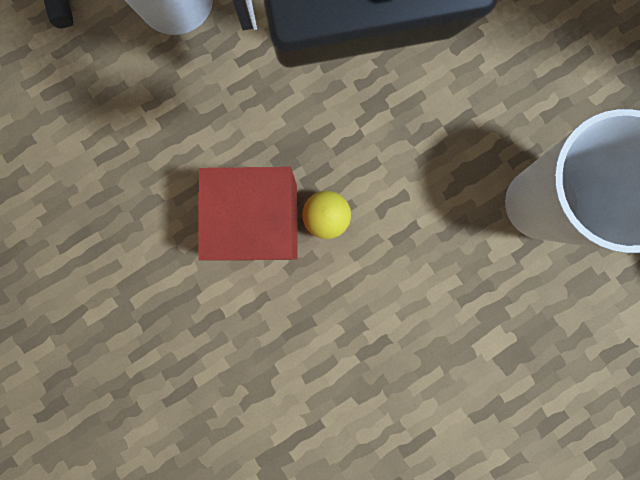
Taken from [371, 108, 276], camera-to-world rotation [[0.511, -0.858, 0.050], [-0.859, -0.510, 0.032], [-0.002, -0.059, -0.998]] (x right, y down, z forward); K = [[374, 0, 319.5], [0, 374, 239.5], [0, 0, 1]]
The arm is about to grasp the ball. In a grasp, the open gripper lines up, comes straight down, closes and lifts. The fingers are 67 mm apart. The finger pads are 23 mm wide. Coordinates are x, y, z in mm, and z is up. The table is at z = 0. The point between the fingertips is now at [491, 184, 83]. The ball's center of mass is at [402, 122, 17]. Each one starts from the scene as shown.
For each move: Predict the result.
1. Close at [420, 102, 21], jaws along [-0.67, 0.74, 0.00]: A finger hits the ball on the way in.
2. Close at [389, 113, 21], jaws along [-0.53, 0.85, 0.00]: A finger hits the plastic cube on the way in.
